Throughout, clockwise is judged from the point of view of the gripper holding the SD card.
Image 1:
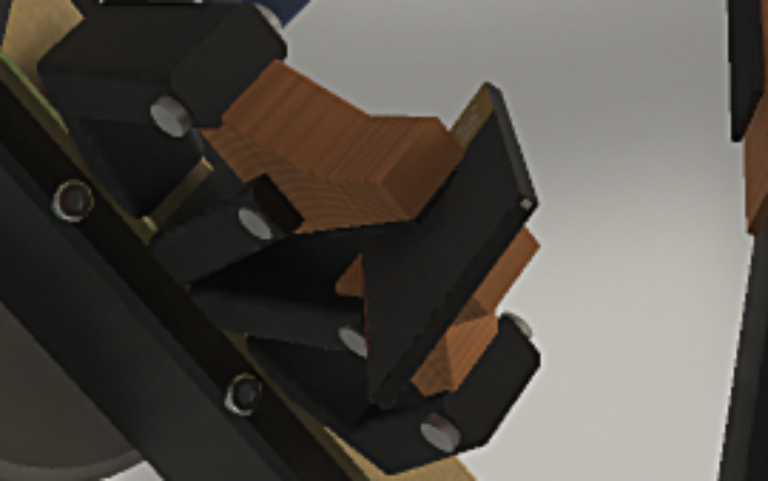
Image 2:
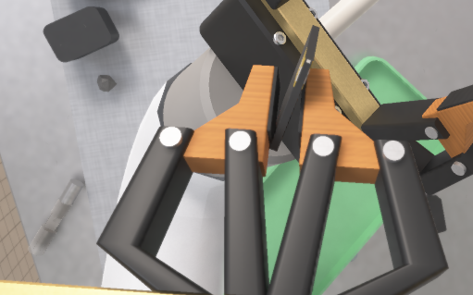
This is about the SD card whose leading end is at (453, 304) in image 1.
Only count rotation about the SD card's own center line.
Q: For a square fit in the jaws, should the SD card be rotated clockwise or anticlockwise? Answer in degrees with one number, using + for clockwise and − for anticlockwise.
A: -18
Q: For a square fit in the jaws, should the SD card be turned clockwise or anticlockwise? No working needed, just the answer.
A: Anticlockwise
